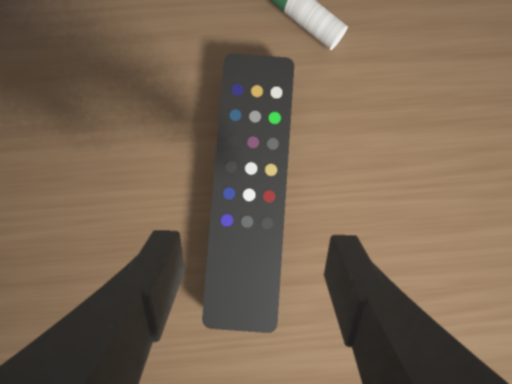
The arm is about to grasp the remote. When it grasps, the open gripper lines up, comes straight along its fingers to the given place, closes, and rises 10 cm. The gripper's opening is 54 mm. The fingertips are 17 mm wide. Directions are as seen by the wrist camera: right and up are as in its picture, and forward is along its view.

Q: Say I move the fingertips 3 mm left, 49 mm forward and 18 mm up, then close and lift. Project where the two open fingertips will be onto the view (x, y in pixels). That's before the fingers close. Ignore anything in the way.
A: (202, 200) and (298, 202)

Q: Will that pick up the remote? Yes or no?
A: No

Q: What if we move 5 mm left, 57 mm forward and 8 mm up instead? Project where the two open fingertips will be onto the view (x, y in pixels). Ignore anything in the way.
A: (201, 216) and (292, 219)

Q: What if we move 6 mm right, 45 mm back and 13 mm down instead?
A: (149, 369) and (414, 376)
